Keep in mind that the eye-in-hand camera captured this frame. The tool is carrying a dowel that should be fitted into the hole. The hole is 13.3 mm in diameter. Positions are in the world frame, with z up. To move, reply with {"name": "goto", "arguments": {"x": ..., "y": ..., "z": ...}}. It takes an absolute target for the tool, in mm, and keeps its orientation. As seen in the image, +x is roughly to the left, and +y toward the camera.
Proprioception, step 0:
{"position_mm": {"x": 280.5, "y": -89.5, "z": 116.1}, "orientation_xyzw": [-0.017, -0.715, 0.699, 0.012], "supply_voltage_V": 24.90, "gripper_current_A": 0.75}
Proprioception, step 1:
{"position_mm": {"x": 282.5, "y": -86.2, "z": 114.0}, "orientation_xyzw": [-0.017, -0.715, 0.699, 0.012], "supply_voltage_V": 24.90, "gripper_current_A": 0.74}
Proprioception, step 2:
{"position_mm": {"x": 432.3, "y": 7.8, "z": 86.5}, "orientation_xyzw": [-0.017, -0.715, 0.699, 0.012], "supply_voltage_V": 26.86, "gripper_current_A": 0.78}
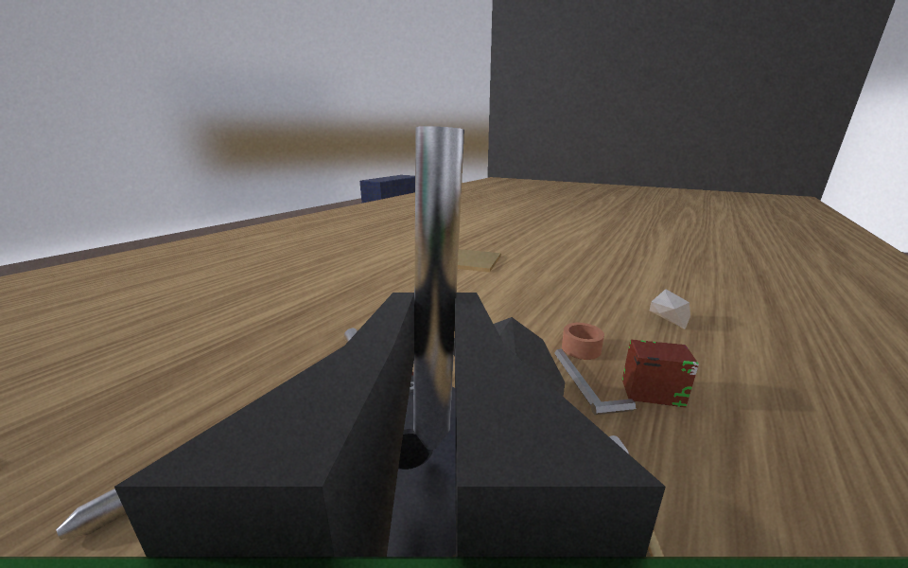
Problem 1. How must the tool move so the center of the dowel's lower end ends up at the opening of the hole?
{"name": "goto", "arguments": {"x": 439.5, "y": 4.1, "z": 81.6}}
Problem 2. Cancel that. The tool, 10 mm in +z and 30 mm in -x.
{"name": "goto", "arguments": {"x": 402.3, "y": 7.8, "z": 96.5}}
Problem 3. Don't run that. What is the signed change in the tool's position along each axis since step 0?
{"x": 151.8, "y": 97.3, "z": -29.6}
